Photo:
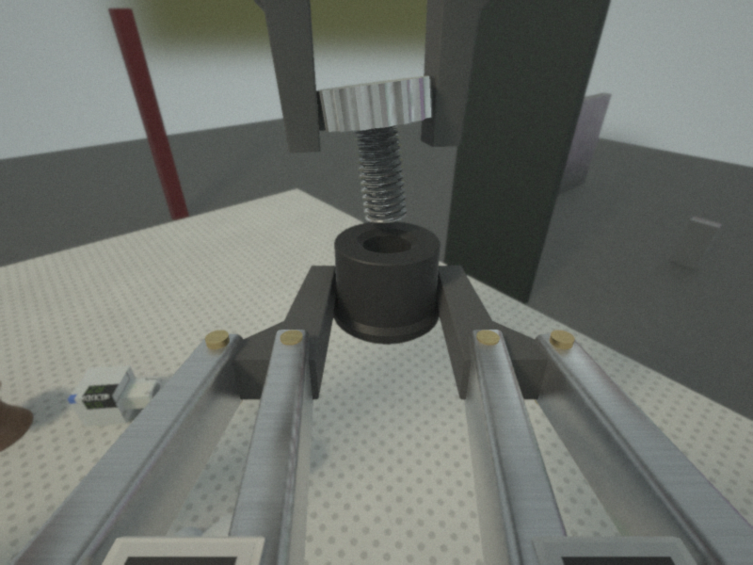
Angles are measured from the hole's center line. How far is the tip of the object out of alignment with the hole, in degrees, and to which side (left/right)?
6.9 degrees, right
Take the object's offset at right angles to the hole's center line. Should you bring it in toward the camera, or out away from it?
In toward the camera
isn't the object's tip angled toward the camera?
yes
